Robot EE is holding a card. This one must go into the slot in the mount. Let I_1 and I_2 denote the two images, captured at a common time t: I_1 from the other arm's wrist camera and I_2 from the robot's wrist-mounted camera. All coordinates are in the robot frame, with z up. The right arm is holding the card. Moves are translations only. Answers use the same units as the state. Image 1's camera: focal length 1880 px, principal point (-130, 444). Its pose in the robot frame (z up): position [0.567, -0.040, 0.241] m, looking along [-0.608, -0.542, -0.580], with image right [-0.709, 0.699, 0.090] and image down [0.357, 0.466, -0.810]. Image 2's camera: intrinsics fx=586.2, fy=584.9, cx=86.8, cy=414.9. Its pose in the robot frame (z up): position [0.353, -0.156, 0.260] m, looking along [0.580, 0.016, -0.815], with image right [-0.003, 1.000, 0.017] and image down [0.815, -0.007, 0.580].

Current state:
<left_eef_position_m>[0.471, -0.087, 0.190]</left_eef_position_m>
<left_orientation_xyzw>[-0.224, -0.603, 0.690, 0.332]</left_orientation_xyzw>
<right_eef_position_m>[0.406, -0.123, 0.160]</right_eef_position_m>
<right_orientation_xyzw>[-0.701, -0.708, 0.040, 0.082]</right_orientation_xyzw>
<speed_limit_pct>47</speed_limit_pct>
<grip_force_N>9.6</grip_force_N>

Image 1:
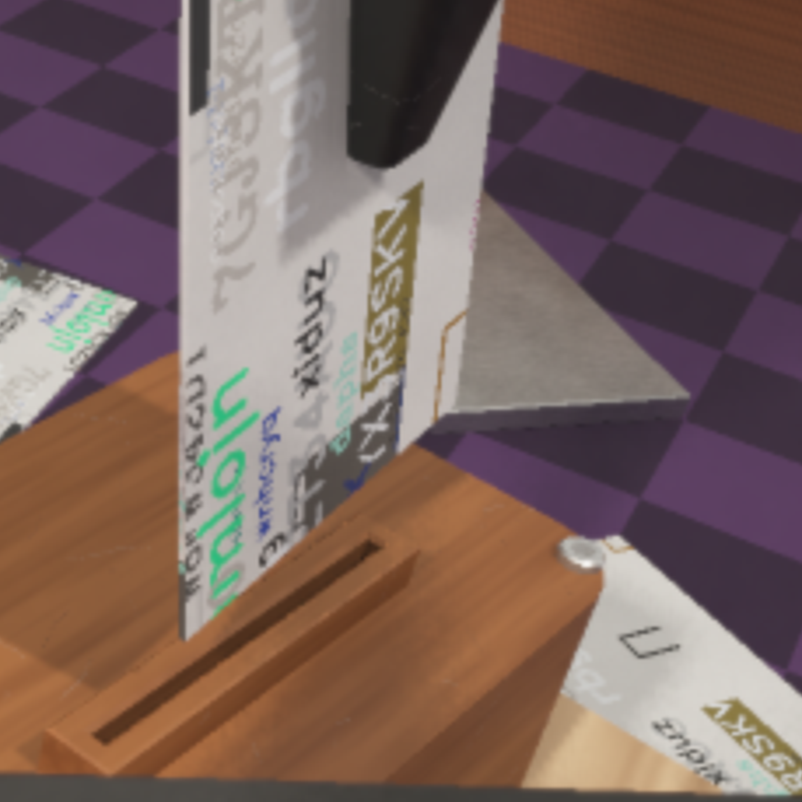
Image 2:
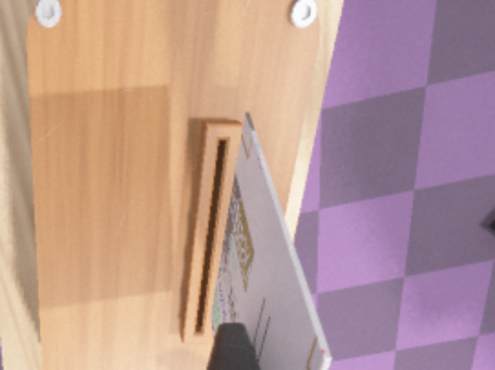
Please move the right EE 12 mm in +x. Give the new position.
[0.418, -0.123, 0.160]

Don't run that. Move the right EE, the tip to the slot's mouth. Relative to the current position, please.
[0.010, -0.001, -0.013]
